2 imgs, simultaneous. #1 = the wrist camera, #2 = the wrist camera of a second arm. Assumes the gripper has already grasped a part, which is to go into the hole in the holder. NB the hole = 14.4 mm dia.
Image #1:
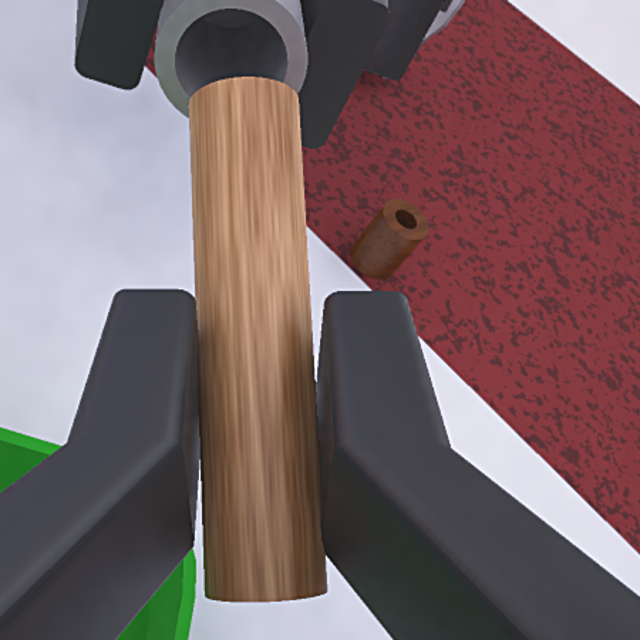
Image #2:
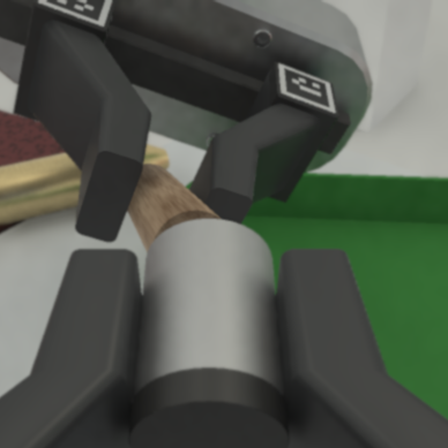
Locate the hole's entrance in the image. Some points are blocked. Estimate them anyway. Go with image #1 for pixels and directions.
[231, 63]
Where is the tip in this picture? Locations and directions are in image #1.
[243, 104]
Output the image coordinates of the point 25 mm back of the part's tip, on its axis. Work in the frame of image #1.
[252, 297]
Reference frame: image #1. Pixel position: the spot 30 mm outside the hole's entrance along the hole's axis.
[233, 211]
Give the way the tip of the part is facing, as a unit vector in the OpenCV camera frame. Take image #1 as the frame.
[-0.04, -0.98, 0.18]
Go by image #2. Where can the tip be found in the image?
[194, 252]
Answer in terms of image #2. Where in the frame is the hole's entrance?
[208, 265]
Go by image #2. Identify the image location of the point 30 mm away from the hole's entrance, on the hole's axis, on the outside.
[208, 149]
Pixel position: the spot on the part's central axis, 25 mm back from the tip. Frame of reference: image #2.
[170, 220]
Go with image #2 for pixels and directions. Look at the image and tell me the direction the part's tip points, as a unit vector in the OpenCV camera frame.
[0.21, 0.29, -0.93]
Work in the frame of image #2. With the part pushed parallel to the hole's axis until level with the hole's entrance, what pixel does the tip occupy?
[193, 275]
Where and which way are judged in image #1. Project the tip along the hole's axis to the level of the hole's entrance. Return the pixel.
[243, 83]
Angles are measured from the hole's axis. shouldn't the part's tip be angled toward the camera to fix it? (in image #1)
no
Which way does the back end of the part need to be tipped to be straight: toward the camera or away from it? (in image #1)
The back end needs to be tipped toward the camera.
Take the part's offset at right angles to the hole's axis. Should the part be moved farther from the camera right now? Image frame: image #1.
No
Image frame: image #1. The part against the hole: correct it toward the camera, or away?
toward the camera
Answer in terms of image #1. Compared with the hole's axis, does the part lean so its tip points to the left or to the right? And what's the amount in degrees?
1° left
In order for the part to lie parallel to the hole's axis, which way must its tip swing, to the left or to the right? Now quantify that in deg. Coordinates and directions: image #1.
1° right
